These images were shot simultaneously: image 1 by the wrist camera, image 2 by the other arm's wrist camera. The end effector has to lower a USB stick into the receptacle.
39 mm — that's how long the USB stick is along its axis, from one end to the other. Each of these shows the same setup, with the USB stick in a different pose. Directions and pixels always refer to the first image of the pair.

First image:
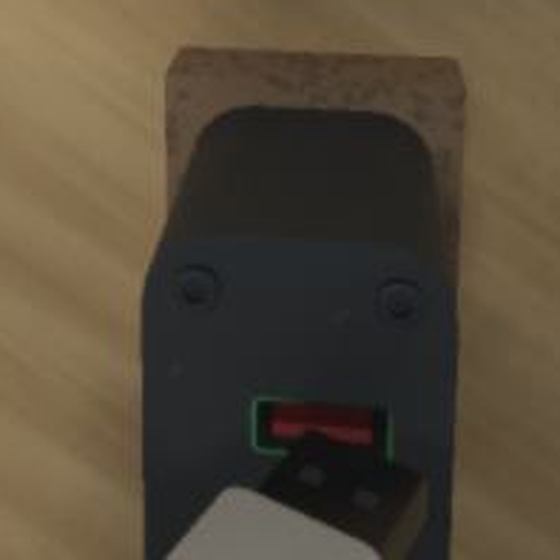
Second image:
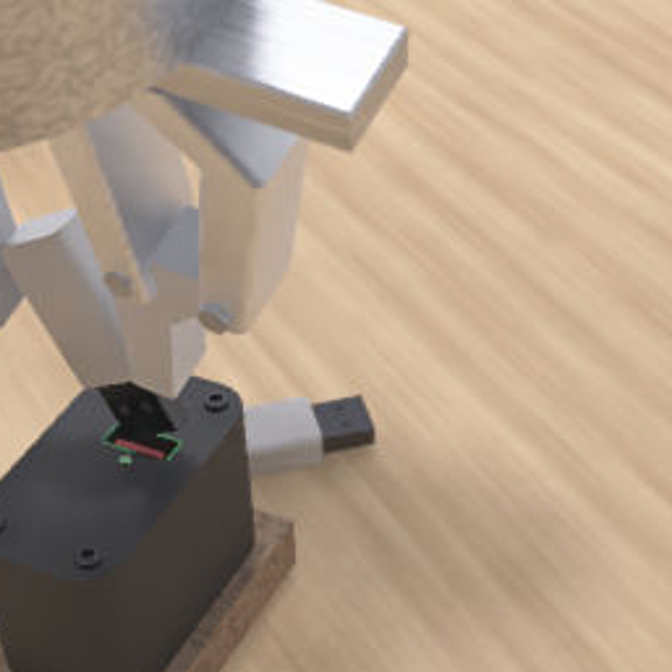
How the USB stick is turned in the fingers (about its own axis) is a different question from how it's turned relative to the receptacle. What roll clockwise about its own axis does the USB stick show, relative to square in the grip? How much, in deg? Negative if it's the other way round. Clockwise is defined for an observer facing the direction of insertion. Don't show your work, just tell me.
0
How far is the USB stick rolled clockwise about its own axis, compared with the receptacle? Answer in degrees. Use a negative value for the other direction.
0
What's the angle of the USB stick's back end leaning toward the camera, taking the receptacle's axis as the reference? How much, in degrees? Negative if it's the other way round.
-1
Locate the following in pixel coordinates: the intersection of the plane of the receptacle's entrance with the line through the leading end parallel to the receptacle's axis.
[365, 434]

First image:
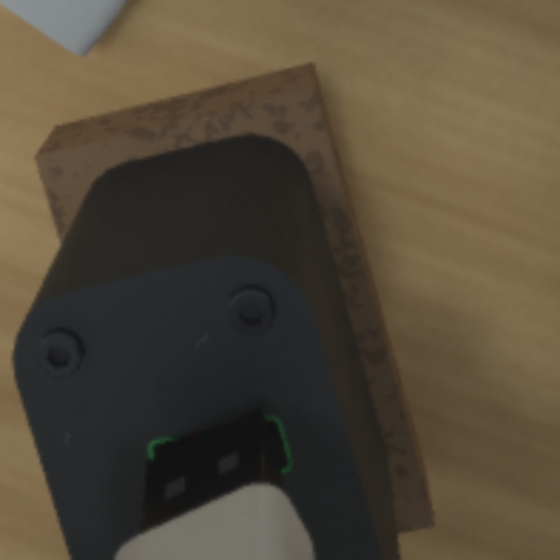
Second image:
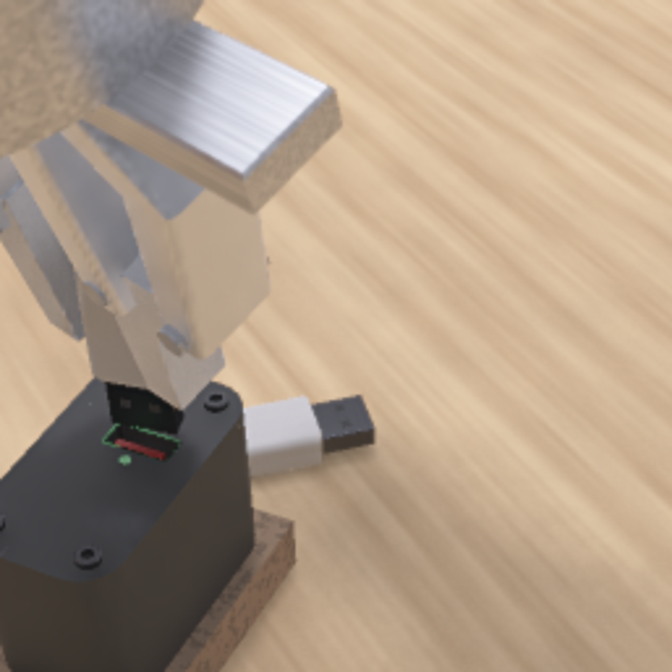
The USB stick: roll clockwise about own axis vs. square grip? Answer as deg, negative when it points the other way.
-27
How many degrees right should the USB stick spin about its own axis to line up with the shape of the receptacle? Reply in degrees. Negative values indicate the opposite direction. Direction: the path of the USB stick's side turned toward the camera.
+11
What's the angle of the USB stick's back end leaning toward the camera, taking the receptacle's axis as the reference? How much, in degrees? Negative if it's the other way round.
-2
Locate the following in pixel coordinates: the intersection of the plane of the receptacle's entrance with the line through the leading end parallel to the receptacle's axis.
[215, 432]

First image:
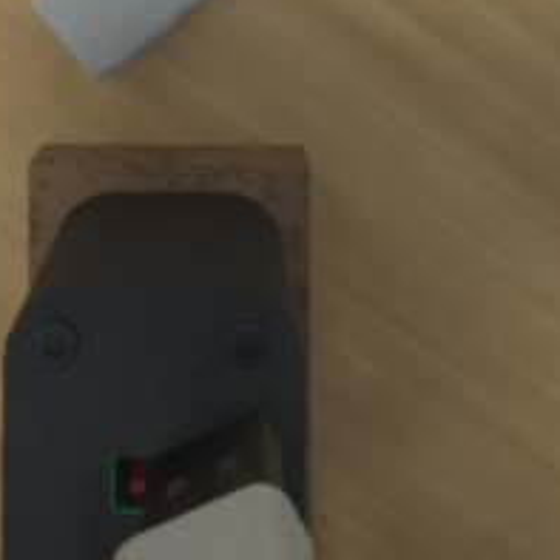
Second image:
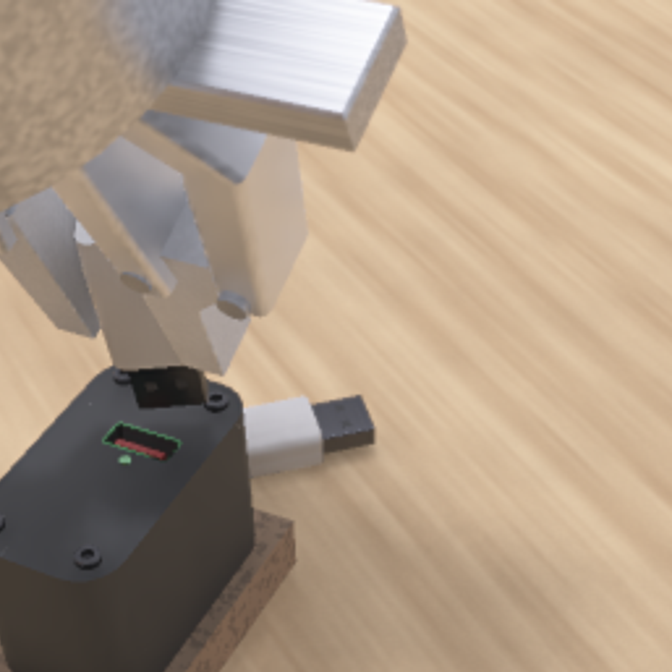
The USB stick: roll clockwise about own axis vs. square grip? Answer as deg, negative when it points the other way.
-26
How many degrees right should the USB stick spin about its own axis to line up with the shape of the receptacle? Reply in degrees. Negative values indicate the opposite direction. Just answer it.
+26
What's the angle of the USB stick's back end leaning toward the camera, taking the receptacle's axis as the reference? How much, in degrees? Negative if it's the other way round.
-9
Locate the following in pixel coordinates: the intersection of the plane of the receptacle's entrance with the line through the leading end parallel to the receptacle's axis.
[213, 419]

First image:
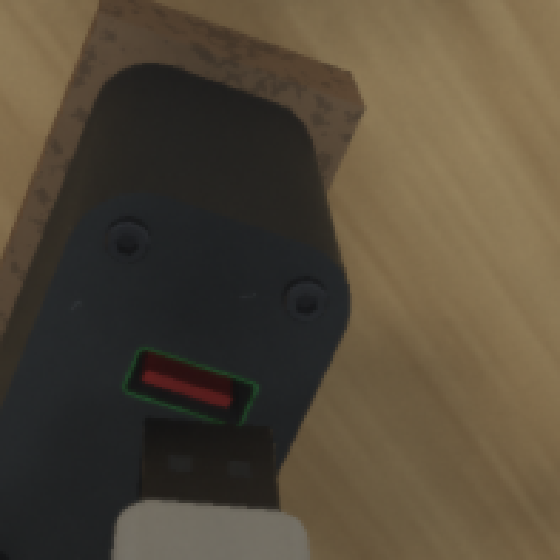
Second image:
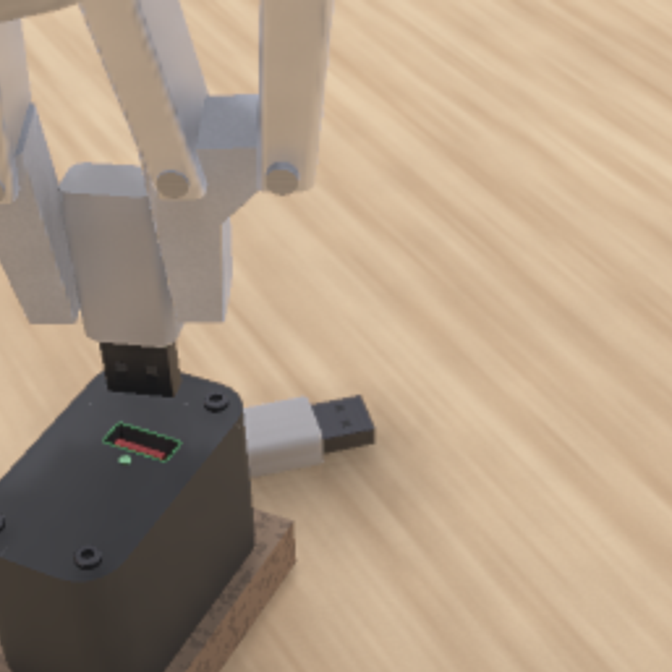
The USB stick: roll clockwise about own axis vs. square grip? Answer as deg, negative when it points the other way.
+7
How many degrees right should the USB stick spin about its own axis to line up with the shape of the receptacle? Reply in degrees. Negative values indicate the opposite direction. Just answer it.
+14
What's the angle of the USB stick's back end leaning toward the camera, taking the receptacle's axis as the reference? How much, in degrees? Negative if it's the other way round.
0
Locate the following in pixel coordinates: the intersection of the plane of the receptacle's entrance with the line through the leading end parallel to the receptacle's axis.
[204, 367]
